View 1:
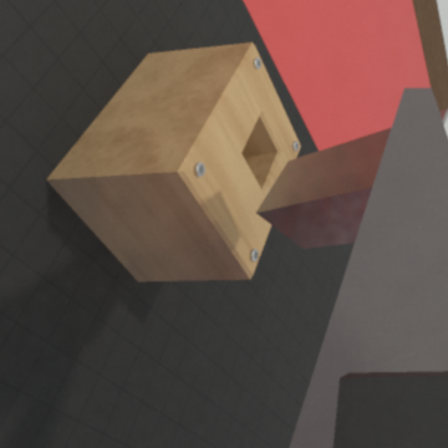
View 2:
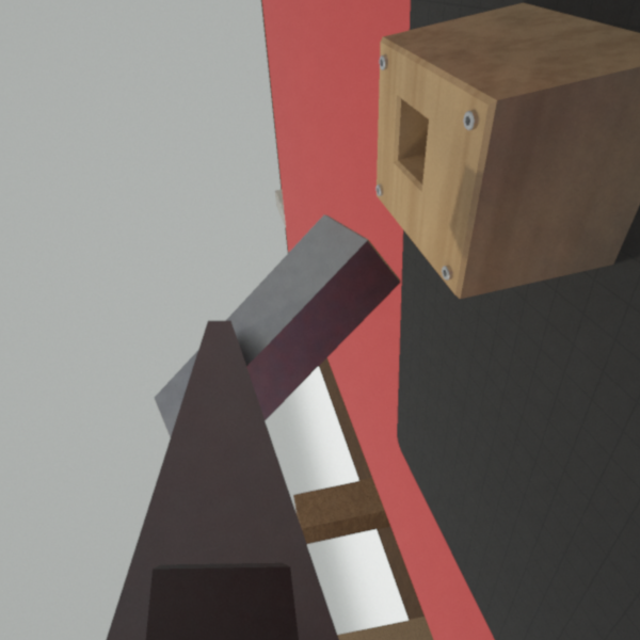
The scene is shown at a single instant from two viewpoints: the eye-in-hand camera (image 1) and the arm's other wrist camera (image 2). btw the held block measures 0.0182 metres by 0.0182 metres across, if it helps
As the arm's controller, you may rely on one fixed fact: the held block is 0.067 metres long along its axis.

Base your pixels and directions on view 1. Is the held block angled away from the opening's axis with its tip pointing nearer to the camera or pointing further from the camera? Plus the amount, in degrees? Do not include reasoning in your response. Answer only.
34° further
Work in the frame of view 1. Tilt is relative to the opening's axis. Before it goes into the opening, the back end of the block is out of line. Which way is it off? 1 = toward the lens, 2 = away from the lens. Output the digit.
1
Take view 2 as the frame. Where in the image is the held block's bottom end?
(363, 246)
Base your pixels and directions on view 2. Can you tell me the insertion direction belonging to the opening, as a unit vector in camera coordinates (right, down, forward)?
[0.97, -0.22, -0.03]
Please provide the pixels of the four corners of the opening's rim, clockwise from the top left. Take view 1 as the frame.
(261, 114), (280, 151), (264, 190), (243, 153)
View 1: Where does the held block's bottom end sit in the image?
(294, 204)
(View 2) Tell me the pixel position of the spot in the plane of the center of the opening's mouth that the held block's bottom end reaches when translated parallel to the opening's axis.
(459, 224)
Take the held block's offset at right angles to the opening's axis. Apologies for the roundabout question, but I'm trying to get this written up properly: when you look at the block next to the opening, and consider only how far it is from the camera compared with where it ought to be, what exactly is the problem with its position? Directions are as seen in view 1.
It's too close to the camera
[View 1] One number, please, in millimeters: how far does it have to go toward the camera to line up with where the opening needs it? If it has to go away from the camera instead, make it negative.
-28.0 mm
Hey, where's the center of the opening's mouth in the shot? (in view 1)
(263, 152)
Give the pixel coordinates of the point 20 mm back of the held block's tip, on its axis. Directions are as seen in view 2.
(308, 304)
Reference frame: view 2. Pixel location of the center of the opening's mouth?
(409, 143)
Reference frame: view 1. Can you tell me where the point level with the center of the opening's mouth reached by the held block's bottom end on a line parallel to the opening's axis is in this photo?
(219, 208)
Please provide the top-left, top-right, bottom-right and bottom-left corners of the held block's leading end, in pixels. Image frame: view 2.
(327, 214), (368, 239), (400, 279), (358, 252)
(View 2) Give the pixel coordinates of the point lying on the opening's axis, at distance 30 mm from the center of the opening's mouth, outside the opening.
(307, 167)
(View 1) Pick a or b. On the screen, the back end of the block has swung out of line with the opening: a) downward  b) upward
b
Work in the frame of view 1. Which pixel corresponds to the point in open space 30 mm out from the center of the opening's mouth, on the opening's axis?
(343, 146)
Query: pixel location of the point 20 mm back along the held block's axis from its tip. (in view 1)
(333, 195)
